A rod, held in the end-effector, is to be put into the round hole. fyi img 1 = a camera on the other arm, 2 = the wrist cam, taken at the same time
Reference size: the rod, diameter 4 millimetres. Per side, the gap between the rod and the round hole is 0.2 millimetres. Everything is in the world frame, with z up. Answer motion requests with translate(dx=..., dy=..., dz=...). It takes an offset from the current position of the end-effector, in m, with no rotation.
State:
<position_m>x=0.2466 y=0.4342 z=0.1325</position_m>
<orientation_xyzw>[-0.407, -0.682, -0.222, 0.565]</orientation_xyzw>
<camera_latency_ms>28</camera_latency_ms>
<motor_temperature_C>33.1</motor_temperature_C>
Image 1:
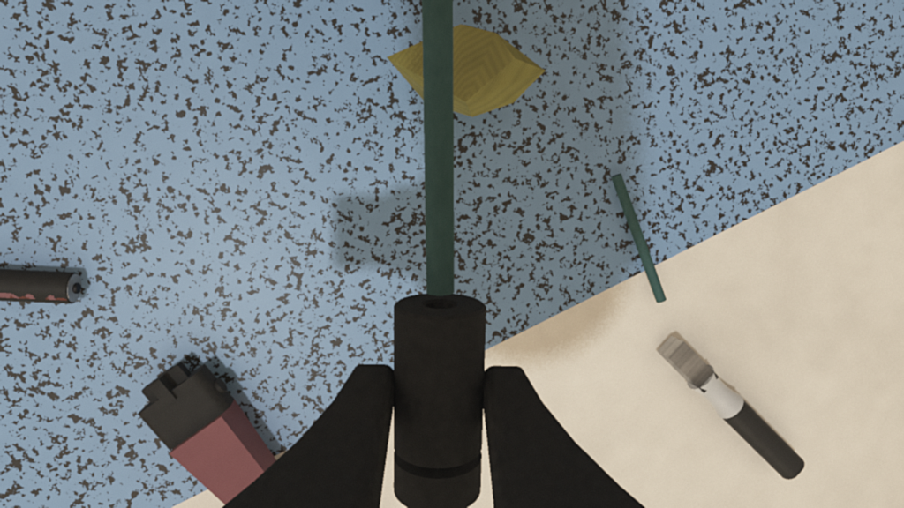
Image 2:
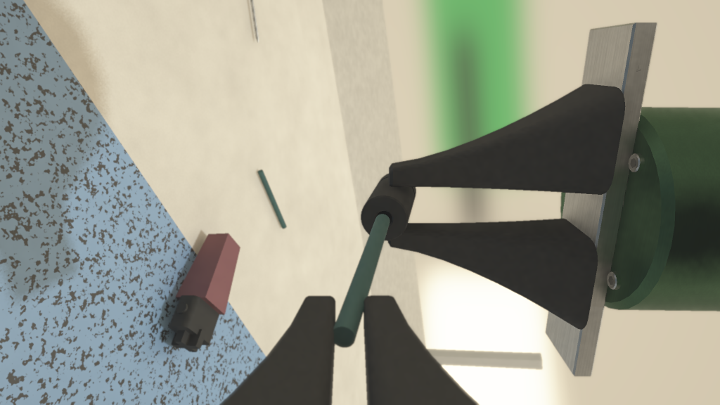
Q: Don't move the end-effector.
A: translate(dx=0.0000, dy=0.0000, dz=0.0000)
